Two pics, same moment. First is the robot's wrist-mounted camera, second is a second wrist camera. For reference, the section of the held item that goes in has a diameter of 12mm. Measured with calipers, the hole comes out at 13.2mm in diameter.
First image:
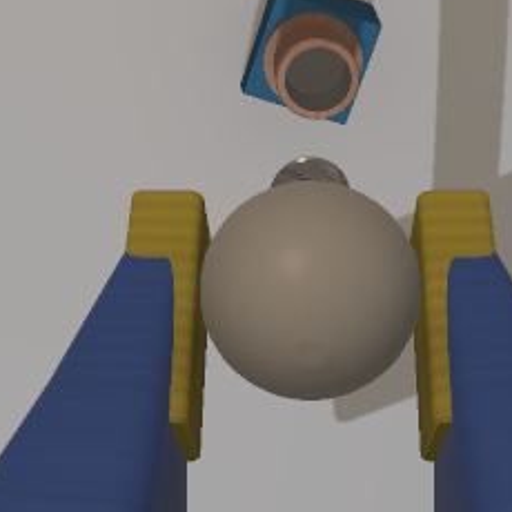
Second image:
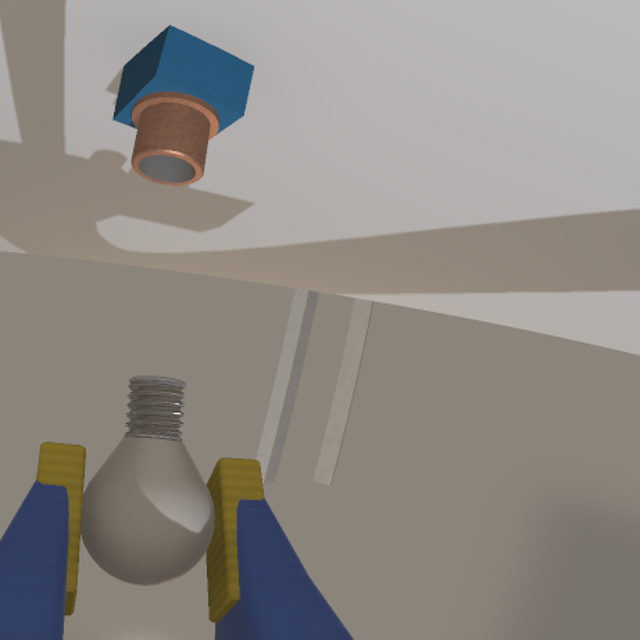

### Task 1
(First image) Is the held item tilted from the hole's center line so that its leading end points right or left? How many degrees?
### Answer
5 deg right

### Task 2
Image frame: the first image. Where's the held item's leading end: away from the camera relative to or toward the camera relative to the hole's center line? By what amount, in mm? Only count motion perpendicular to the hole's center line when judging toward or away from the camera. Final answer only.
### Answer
1.9 mm away

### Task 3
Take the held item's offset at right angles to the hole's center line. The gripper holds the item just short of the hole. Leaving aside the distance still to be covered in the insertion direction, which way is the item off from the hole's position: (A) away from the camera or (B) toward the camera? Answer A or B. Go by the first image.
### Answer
A

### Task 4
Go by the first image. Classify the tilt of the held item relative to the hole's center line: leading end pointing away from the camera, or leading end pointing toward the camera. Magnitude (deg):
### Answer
2 deg toward

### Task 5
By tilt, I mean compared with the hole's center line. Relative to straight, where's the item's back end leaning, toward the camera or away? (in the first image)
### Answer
It's leaning away from the camera.

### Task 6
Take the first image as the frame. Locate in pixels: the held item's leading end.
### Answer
(310,191)

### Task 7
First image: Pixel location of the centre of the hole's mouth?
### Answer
(318,79)

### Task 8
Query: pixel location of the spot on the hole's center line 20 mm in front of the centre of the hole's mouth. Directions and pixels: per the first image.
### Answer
(327,111)

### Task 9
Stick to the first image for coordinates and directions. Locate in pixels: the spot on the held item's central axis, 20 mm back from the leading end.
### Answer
(310,259)

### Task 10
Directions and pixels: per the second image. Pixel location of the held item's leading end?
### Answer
(157,381)

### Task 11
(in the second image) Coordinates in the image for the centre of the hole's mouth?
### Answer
(167,169)

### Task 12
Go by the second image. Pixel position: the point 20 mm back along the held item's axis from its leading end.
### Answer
(149,480)

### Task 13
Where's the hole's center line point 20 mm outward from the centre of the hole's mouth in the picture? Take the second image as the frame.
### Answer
(153,250)

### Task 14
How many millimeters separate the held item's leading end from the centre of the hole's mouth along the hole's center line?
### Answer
48.2 mm

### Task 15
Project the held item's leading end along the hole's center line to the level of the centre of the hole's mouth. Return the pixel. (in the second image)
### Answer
(191,168)

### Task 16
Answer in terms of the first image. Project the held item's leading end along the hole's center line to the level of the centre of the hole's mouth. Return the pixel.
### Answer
(292,95)

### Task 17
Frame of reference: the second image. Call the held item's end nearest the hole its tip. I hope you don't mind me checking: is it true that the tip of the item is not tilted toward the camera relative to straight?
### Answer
Yes

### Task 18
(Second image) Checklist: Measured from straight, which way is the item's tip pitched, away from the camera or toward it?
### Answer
The tip is pitched 2° away from the camera.
